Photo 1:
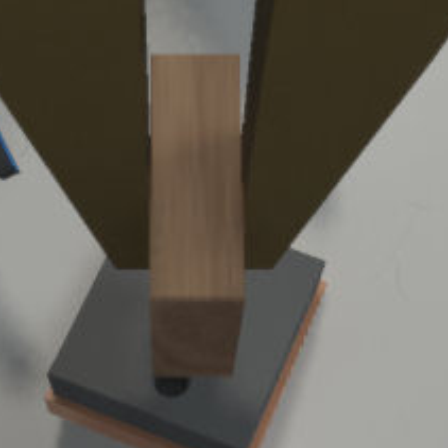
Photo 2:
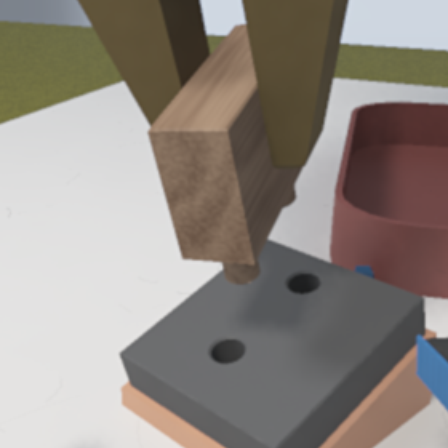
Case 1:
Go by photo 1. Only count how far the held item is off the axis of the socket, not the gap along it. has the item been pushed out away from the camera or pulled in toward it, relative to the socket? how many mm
pulled in toward the camera, 3.3 mm
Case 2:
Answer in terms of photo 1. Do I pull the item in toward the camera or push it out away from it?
Push it out away from the camera, 3.3 mm.
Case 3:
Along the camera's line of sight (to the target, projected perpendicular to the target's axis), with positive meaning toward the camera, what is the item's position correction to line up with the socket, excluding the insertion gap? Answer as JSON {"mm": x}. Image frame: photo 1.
{"mm": -3.3}
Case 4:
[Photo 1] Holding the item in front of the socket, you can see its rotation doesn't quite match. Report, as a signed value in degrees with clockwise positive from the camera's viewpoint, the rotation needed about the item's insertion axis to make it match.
+23.0 degrees
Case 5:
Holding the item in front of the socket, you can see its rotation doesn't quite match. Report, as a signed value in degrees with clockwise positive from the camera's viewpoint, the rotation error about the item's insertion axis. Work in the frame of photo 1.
-23.0 degrees
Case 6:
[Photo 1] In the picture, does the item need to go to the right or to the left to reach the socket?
It needs to go to the right.
